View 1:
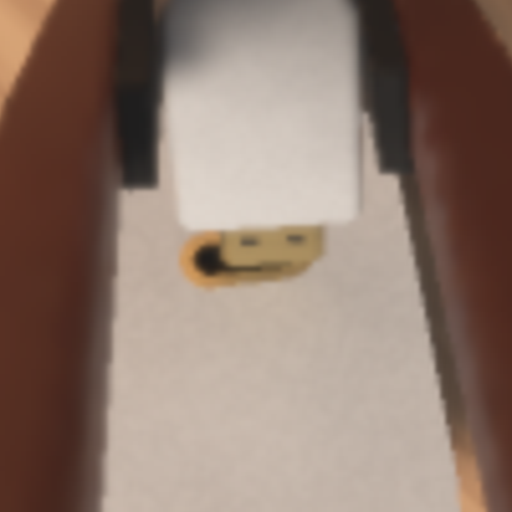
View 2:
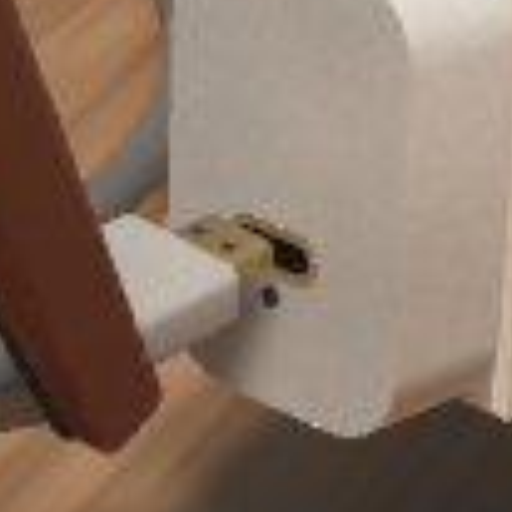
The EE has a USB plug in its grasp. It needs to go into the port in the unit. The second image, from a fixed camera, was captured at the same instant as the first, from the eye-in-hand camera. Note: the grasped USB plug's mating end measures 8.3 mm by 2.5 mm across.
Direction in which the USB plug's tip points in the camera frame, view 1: [0.08, 0.76, 0.64]
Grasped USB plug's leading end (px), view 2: [241, 237]
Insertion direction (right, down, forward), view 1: [0.07, 0.69, 0.72]

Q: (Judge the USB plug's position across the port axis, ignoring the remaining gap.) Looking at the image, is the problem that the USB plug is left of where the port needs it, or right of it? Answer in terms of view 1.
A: It's right of it.
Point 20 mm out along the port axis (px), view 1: [237, 118]

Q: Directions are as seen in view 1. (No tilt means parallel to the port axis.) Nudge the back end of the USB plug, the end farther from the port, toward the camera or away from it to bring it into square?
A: Toward the camera

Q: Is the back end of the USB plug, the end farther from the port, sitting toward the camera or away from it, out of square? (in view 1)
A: Away from it

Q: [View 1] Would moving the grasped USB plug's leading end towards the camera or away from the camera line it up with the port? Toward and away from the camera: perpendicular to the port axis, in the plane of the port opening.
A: Away
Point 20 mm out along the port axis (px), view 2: [105, 313]
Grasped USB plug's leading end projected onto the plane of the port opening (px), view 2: [256, 231]
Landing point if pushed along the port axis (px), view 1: [274, 264]
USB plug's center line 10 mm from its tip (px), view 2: [158, 279]
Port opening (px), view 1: [247, 255]

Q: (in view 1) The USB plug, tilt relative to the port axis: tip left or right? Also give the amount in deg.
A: Right, 1°
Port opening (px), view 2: [273, 250]
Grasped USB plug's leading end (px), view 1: [273, 252]

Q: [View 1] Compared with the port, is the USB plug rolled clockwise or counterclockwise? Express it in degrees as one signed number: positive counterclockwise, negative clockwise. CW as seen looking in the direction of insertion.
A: -4

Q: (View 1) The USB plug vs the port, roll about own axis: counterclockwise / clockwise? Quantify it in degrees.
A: Clockwise, 4°
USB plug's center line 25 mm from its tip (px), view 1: [258, 45]
